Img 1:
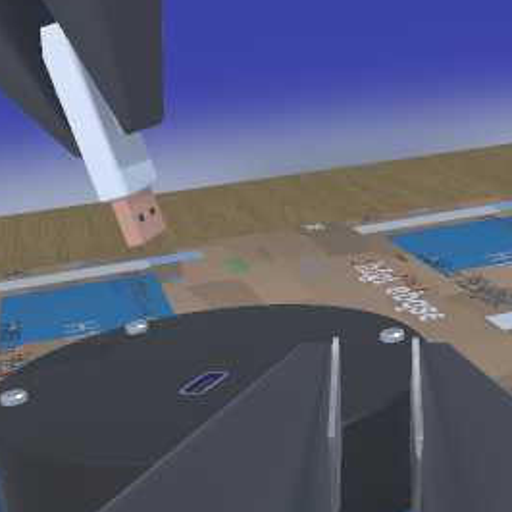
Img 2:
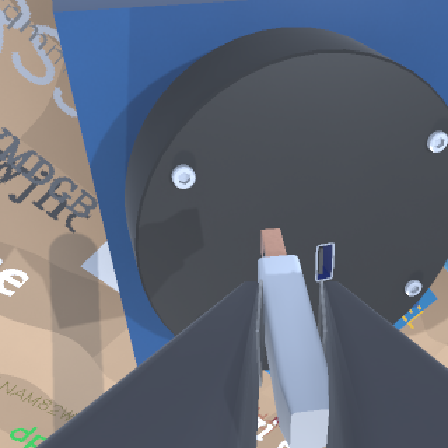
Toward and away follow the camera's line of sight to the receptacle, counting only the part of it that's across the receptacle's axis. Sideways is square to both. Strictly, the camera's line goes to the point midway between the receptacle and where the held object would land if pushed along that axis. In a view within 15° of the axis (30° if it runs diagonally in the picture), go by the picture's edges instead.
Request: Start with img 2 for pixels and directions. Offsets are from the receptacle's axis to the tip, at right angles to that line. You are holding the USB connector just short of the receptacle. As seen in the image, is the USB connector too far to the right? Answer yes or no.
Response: No
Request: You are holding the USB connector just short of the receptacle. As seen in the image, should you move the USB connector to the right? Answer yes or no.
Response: Yes
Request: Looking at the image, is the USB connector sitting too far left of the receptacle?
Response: Yes
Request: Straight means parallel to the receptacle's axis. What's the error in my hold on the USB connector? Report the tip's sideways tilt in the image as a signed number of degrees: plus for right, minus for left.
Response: 11.2°
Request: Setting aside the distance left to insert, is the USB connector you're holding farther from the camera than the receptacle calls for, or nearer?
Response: Nearer
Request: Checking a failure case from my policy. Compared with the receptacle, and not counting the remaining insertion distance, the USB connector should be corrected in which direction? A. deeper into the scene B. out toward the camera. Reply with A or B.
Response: A
